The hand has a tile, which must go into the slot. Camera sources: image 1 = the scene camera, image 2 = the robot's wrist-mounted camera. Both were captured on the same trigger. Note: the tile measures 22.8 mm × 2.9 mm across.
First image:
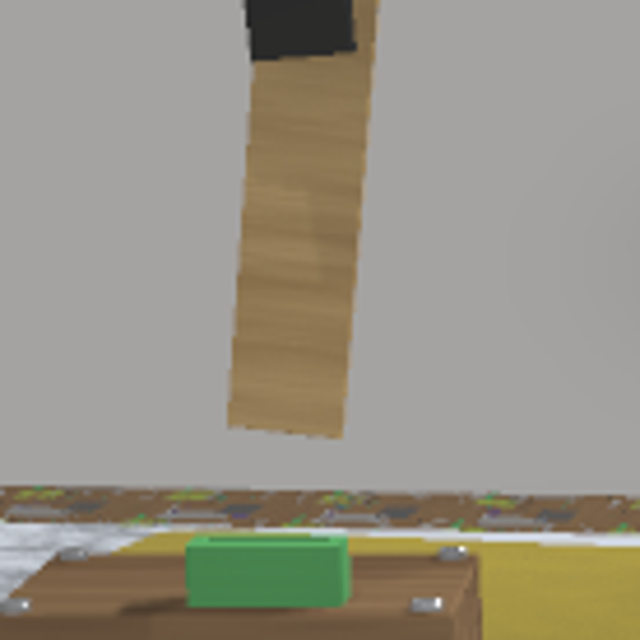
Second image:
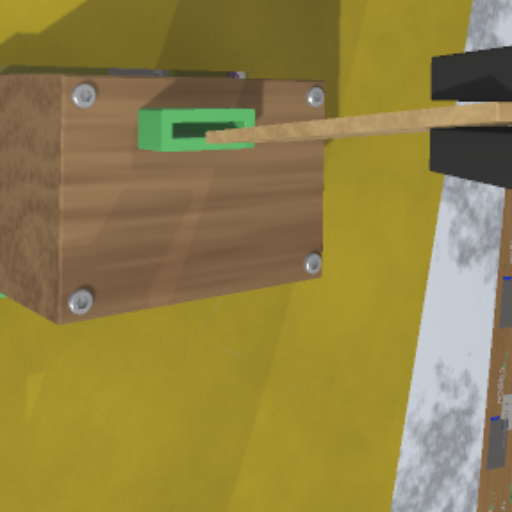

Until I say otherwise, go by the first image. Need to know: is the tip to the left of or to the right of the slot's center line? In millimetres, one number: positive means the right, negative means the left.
4.1
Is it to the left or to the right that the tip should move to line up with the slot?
left
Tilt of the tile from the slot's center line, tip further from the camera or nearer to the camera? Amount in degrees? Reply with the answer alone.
further, 7°
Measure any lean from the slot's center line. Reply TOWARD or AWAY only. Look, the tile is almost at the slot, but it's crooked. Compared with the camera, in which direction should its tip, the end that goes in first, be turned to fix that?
TOWARD
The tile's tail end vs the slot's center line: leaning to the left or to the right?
right
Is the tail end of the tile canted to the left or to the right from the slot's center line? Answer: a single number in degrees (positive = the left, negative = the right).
-6
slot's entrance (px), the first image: (267, 540)
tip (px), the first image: (285, 431)
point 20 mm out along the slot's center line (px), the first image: (264, 439)
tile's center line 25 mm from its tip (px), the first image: (294, 307)
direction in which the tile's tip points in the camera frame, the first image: [-0.11, 0.96, 0.27]
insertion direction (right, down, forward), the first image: [0.01, 0.99, 0.16]
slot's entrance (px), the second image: (210, 129)
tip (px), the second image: (245, 136)
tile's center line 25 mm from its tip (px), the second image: (301, 132)
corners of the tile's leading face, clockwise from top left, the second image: (205, 131), (283, 130), (284, 141), (205, 143)
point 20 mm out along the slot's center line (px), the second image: (254, 133)
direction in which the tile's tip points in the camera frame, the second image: [-0.52, 0.10, 0.85]
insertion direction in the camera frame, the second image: [-0.62, -0.01, 0.78]
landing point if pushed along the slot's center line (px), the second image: (197, 132)
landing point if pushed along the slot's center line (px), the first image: (288, 539)
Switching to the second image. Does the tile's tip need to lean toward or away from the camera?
It needs to lean toward the camera.
